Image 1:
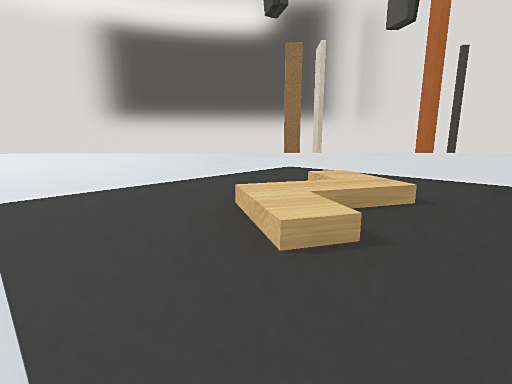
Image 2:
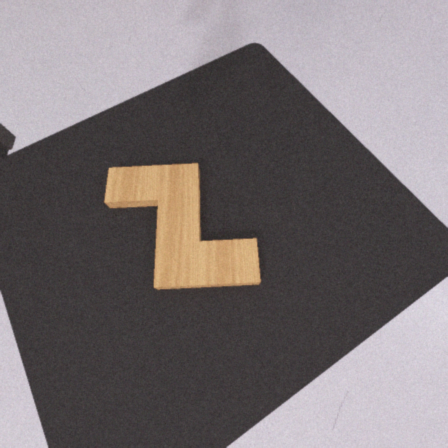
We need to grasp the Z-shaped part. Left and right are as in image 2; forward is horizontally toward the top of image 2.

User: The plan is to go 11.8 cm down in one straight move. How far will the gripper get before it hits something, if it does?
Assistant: About 11.2 cm
